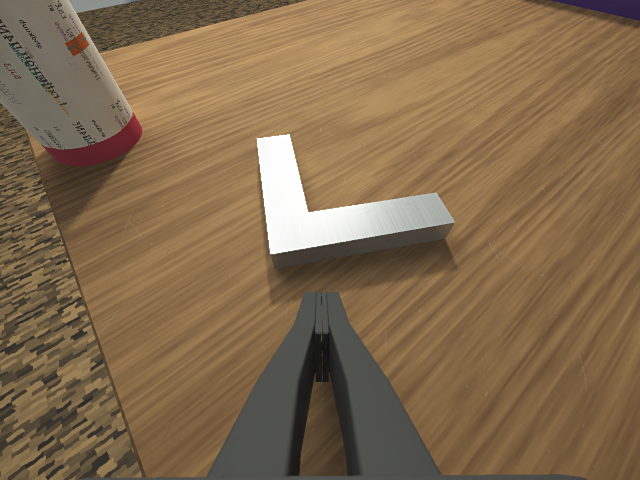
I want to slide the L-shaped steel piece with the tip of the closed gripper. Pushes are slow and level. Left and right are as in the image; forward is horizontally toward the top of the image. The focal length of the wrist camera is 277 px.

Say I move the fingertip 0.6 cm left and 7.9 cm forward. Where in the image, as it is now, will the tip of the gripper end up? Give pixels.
(311, 191)

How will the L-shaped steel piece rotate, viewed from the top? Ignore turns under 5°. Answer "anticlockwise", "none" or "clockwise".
clockwise

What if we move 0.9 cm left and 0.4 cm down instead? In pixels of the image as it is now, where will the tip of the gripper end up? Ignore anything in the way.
(302, 314)
